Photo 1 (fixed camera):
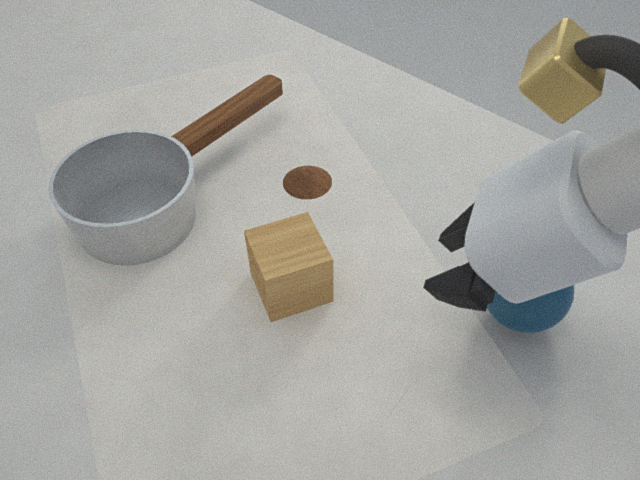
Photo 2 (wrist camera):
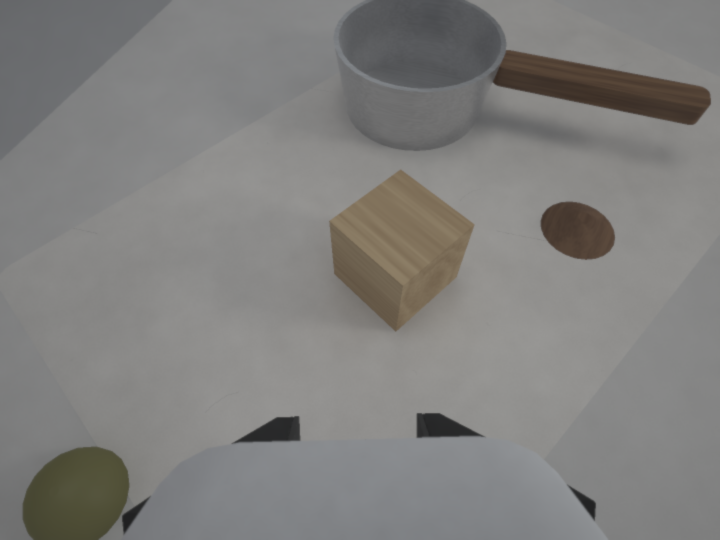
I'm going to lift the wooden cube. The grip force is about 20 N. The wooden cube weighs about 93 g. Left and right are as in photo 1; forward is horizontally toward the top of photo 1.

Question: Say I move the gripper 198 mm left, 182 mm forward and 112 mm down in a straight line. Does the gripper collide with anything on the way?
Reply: Yes
